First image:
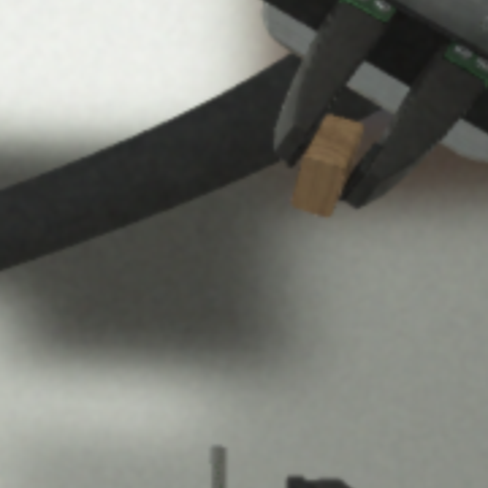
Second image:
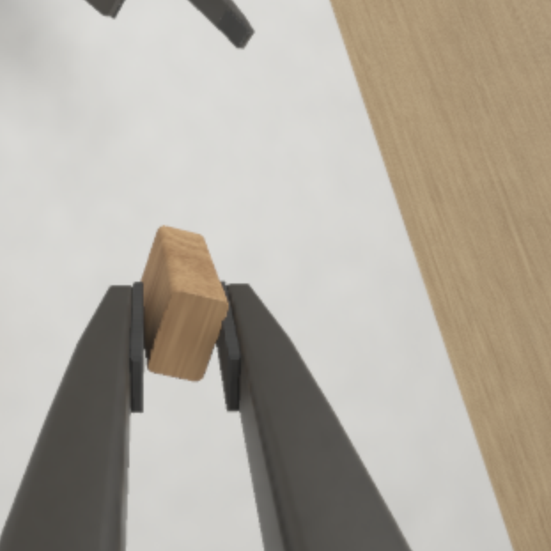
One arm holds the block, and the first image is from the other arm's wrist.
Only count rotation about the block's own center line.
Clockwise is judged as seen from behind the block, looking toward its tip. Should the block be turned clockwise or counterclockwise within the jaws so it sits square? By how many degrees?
Counterclockwise, 17.7°
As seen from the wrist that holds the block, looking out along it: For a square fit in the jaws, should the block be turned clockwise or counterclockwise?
Counterclockwise
